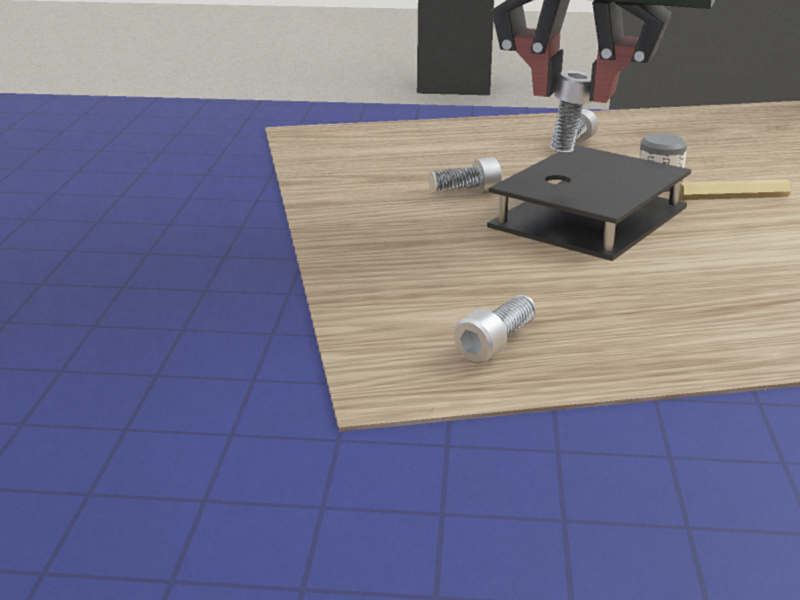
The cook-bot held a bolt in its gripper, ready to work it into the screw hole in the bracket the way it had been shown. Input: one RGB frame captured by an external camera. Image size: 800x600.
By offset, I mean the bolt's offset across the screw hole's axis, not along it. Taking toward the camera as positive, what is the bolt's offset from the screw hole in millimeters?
-2.3 mm
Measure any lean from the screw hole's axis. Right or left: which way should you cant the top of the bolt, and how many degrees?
Left, 8 degrees
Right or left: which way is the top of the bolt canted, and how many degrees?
Right, 8 degrees
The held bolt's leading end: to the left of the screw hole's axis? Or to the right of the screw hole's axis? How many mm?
Right, 0.6 mm
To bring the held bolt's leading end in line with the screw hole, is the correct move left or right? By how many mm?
Left, 0.6 mm
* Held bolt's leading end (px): (561, 148)
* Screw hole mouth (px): (558, 179)
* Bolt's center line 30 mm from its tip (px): (574, 91)
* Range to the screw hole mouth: 54.1 cm
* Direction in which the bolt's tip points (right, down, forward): [-0.13, 0.87, 0.48]
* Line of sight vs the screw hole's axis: 71°
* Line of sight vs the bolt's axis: 71°
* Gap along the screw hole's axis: 15.4 mm
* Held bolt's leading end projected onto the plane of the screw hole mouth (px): (559, 178)
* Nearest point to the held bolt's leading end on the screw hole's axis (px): (560, 150)
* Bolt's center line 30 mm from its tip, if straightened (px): (565, 89)
